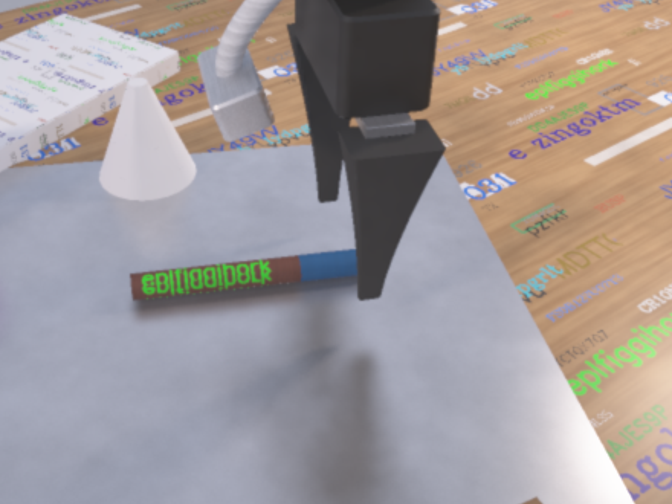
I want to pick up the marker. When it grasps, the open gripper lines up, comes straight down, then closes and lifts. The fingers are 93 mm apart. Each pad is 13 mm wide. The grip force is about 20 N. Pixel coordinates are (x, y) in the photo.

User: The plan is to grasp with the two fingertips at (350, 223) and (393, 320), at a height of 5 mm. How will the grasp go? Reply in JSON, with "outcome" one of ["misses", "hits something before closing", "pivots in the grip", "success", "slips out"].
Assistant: {"outcome": "success"}
